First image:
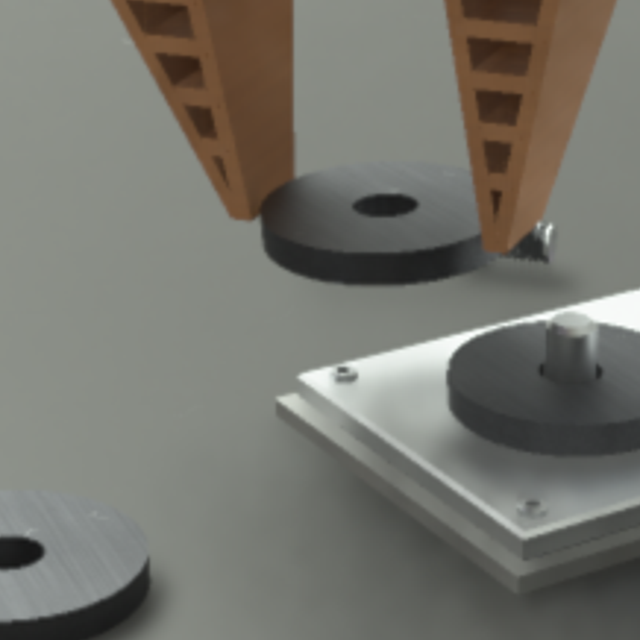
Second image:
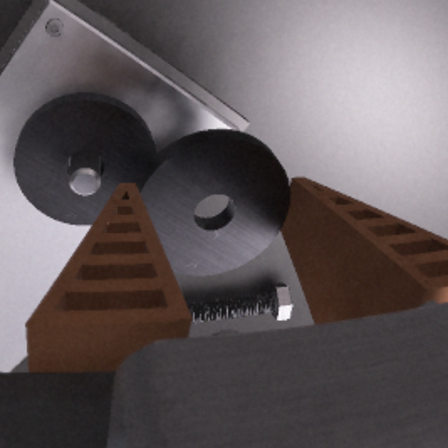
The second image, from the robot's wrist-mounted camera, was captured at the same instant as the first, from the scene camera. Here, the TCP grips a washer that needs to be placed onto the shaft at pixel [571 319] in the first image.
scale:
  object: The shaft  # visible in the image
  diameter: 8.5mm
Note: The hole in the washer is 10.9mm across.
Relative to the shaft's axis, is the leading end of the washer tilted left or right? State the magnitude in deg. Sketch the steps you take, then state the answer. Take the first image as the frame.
Leading end at (388, 239)
10 mm back along its center line: (383, 181)
If it were straight, that would be at (387, 181)
The difference has a component of 3.6 px left
At about 6.21 px/mm, that's 3.6 / 6.21 = 0.6 mm
Its back end leans asin(0.6 / 10) = 3° that way, so its leading end points right
Answer: right, 3°
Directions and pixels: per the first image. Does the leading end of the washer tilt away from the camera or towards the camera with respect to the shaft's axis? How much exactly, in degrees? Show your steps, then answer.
Leading end at (388, 239)
10 mm back along its center line: (383, 181)
If it were straight, that would be at (387, 181)
The difference has a component of 0.4 px away from the camera
At about 2.31 px/mm, that's 0.4 / 2.31 = 0.2 mm
Its back end leans asin(0.2 / 10) = 1° that way, so its leading end points towards the camera
Answer: towards, 1°
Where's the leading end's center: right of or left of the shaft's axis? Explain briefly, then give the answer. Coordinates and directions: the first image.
Leading end at (388, 239), shaft at (571, 319)
Gap along the axis ≈ 8.3 mm
Pushed straight on, it lands at (389, 285)
Its miss has a component of 182.2 px left
Scale that way ≈ 6.09 px/mm
Offset = 182.2 / 6.09 = 29.9 mm
Answer: left
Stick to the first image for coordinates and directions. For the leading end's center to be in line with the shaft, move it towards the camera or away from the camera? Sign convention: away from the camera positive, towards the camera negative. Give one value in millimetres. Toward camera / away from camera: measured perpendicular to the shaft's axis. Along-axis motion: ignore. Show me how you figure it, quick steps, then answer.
The first image: leading end at (388, 239), shaft at (571, 319)
The second image: leading end at (209, 200), shaft at (85, 183)
Let g be the gap along the axis, d the offset away from the first image's camera, and s the offset to the right in the first image
s ≈ -29.9 mm
In the first image it looks 12.0 mm out along the axis: 0.91 g + 0.41 d + 0.01 s = 12.0
In the second image it looks 3.8 mm out along the axis: 0.52 g + 0.79 d + 0.33 s = 3.8
Solving: g = 8.1 mm, d = 11.9 mm
Answer: -11.9
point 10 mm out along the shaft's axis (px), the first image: (572, 262)
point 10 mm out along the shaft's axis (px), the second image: (84, 204)
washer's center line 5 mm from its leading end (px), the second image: (214, 210)
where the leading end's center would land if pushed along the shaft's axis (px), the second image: (203, 183)
